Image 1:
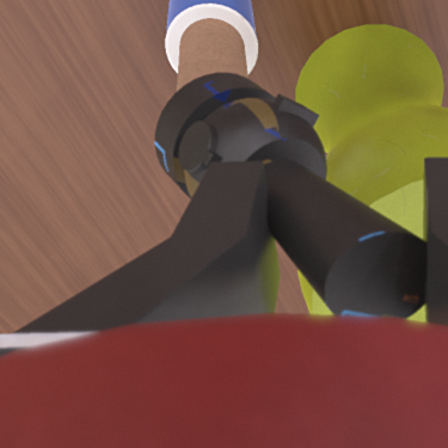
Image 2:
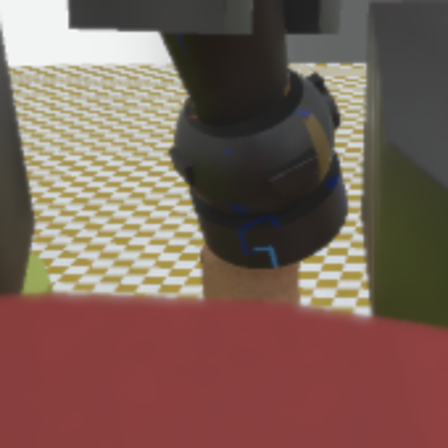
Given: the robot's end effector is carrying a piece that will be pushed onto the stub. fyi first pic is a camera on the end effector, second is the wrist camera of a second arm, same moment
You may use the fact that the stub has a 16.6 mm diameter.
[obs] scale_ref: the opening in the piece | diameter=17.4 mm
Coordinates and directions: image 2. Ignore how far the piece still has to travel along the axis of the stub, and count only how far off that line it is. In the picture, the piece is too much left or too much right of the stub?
Too much right

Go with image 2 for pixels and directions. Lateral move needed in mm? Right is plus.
-4.6 mm

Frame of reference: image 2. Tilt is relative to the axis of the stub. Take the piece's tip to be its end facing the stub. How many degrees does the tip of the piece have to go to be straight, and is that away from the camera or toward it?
23°, toward the camera

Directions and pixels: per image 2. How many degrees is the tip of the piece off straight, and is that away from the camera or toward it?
23°, away from the camera

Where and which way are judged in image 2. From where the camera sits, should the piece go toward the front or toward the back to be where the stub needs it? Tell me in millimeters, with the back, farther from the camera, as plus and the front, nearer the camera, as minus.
+3.3 mm

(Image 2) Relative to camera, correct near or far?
Far
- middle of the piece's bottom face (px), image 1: (216, 133)
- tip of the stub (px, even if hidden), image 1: (215, 140)
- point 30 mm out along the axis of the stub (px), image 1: (218, 226)
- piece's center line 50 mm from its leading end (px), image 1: (362, 260)
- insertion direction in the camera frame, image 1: [-0.21, -0.60, 0.77]
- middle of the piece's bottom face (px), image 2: (274, 216)
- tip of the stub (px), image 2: (249, 249)
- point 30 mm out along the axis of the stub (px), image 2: (239, 77)
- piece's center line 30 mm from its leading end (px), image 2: (237, 73)
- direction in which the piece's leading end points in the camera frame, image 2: [0.19, 0.77, 0.61]
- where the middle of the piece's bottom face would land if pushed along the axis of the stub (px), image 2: (276, 255)
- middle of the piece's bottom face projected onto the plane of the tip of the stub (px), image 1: (215, 116)

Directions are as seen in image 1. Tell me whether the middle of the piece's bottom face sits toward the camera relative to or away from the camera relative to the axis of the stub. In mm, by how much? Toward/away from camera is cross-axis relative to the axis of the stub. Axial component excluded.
toward, 5.7 mm

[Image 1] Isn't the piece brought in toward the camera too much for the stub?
Yes
